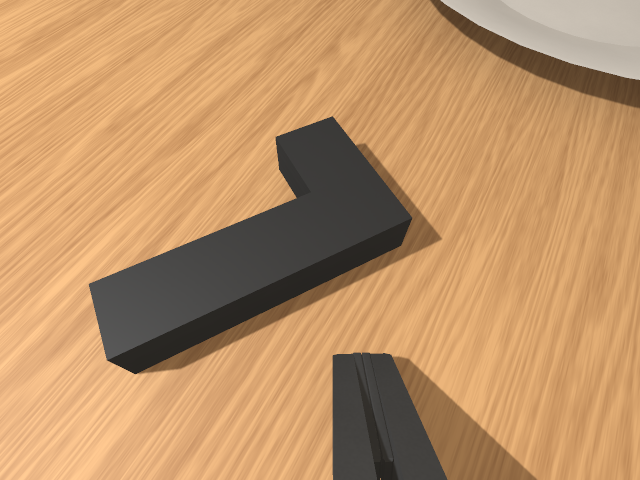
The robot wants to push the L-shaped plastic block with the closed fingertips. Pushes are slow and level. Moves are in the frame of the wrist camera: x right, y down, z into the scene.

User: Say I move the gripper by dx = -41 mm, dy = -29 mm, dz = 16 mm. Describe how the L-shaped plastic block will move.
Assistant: It slides, and turns clockwise by about 25° (seen from above).
